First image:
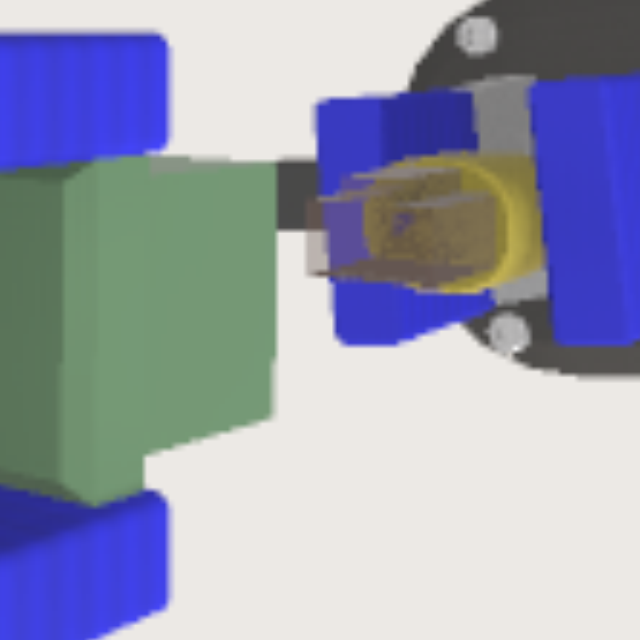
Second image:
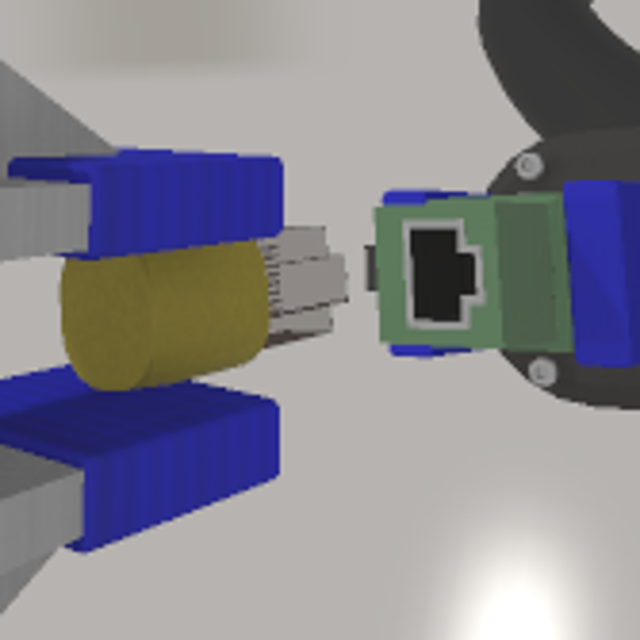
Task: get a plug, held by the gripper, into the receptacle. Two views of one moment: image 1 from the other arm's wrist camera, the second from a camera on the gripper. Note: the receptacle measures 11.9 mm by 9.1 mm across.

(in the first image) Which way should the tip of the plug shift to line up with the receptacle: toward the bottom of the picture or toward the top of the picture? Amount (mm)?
0.0 mm
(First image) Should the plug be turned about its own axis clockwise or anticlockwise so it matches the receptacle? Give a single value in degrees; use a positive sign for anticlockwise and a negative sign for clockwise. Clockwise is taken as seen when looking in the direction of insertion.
0
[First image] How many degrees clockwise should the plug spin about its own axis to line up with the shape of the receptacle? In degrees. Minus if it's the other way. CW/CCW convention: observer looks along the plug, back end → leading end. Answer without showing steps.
0
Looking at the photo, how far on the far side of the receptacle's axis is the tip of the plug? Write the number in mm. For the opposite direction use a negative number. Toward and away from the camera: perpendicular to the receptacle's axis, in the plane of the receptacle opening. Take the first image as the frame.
-0.1
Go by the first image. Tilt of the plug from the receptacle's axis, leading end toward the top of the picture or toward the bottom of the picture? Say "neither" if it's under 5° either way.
neither
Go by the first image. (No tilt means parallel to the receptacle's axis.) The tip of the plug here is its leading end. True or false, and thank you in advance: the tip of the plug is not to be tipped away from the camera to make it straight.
False
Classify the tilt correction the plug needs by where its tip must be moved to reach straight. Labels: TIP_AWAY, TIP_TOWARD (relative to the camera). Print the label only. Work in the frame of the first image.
TIP_AWAY
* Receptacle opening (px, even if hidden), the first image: (167, 276)
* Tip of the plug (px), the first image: (367, 243)
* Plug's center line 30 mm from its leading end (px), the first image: (493, 212)
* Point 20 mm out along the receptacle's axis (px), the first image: (309, 252)
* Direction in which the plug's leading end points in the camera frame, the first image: [-0.59, -0.01, -0.81]
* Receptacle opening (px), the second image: (435, 274)
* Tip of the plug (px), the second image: (305, 278)
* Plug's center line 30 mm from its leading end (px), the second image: (124, 310)
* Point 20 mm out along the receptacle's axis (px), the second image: (351, 277)
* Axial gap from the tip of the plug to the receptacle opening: 29.4 mm
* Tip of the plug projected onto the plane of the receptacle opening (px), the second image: (435, 273)
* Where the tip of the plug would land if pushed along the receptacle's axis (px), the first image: (169, 276)
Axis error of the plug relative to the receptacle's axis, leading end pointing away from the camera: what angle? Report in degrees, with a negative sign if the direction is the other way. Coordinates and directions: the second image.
1
